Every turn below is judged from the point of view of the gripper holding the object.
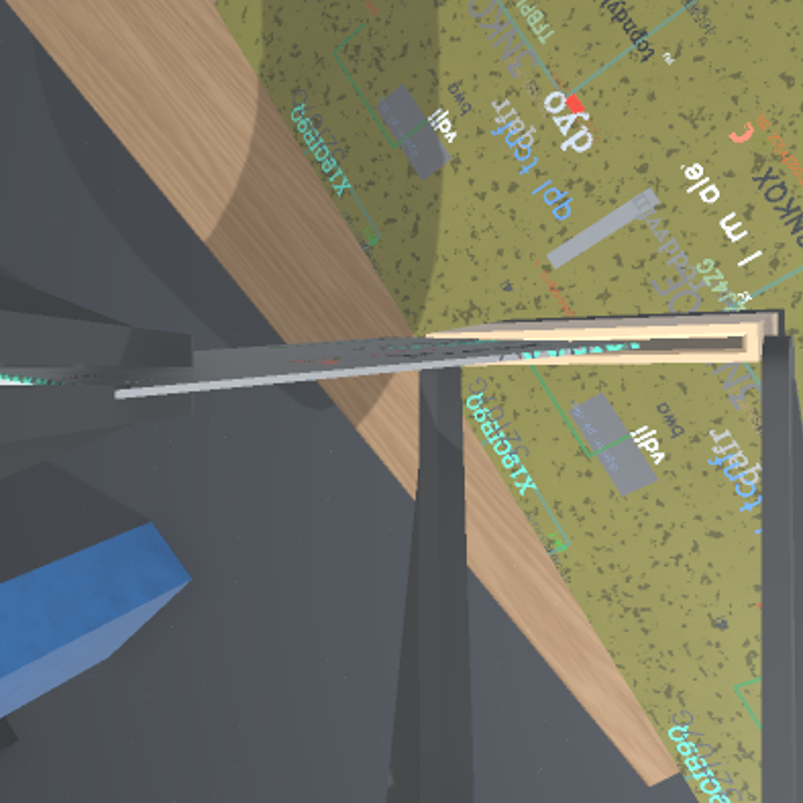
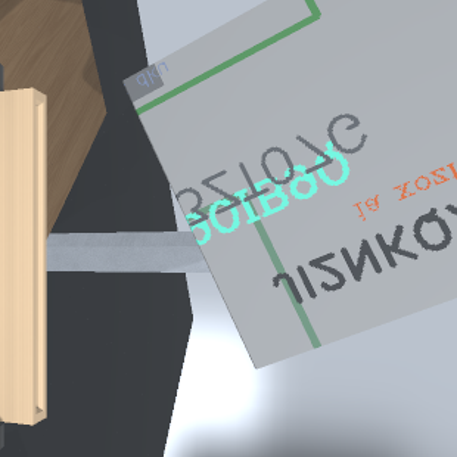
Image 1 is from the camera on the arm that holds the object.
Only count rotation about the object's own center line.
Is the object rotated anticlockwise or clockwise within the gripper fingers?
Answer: clockwise
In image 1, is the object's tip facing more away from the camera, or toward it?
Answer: away
